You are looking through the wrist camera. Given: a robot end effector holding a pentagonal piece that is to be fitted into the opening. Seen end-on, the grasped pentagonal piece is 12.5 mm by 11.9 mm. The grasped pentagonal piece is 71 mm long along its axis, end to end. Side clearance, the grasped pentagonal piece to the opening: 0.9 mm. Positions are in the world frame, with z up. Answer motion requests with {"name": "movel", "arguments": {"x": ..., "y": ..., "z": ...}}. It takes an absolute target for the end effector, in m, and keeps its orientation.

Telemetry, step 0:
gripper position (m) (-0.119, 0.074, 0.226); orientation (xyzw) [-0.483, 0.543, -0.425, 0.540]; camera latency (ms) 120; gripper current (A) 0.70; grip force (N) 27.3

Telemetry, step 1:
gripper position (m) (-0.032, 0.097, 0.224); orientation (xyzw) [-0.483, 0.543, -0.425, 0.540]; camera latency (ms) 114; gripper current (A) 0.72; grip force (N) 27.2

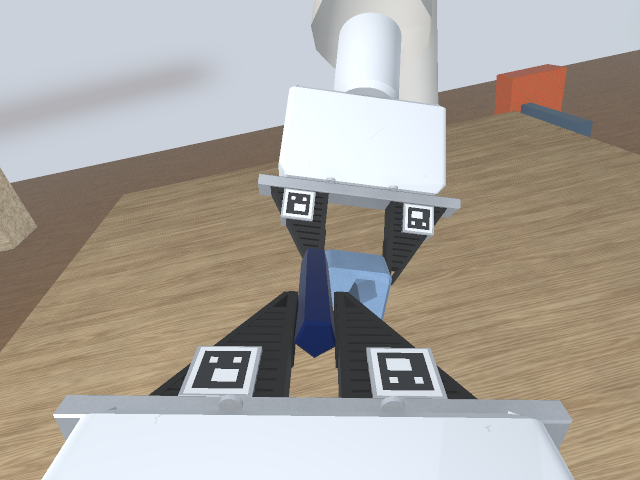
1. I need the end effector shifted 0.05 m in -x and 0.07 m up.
{"name": "movel", "arguments": {"x": -0.082, "y": 0.097, "z": 0.294}}
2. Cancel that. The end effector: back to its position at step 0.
{"name": "movel", "arguments": {"x": -0.119, "y": 0.074, "z": 0.226}}
